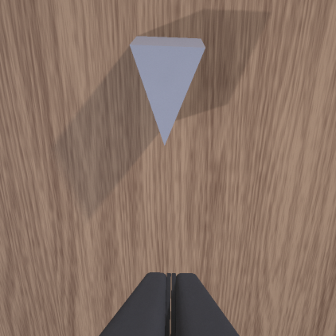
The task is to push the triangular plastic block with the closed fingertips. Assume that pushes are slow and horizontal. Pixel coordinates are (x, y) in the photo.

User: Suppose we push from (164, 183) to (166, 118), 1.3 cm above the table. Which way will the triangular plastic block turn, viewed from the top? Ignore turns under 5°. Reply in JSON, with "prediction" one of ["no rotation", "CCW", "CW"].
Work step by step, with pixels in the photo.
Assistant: In the photo, it goes mostly up.
The center of mass is at (167, 74).
The push's line passes through the center of mass.
Pushing up, through the center of mass, slides it with almost no turn.
Answer: {"prediction": "no rotation"}
